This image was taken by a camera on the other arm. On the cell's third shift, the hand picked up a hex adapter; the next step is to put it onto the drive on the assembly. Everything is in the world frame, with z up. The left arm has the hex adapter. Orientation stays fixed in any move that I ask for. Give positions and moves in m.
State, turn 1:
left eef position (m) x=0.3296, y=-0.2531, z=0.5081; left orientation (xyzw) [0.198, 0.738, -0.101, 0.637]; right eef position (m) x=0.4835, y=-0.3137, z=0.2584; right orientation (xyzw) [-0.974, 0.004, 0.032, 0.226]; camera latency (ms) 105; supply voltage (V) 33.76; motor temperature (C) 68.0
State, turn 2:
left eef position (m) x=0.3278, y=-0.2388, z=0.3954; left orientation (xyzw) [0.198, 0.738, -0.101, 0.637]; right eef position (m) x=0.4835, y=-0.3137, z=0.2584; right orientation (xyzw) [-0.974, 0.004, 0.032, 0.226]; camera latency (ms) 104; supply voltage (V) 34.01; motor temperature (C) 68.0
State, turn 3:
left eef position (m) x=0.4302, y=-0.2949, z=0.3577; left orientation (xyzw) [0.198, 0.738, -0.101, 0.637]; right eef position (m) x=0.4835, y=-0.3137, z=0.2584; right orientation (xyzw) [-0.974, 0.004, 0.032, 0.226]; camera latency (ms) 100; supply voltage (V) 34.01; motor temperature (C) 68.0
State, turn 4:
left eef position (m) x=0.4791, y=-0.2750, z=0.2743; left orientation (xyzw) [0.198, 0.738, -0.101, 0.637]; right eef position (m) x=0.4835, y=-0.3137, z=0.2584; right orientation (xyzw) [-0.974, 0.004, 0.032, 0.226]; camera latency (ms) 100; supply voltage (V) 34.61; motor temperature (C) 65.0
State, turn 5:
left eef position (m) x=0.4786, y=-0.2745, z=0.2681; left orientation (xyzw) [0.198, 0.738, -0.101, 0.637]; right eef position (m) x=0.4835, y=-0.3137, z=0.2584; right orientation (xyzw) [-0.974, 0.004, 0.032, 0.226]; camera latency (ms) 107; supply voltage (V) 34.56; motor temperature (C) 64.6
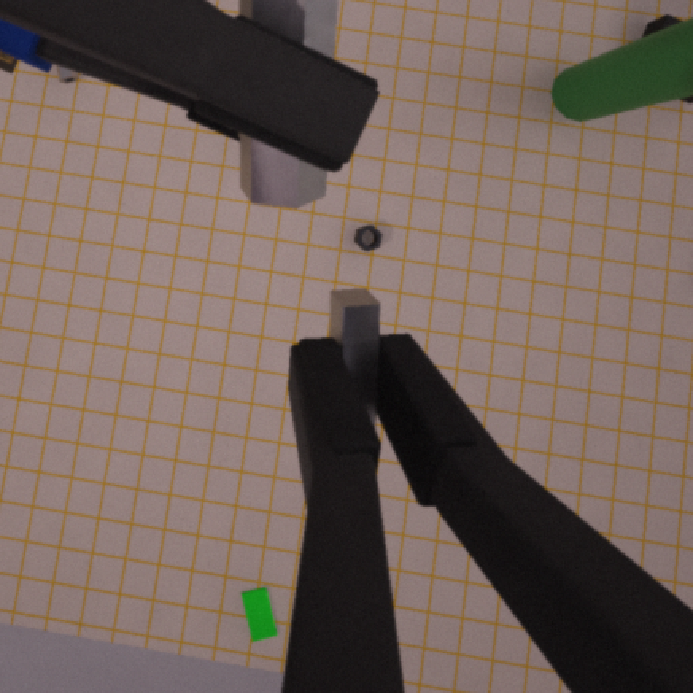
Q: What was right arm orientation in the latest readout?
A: [-0.974, 0.004, 0.032, 0.226]
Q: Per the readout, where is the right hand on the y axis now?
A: -0.3137 m
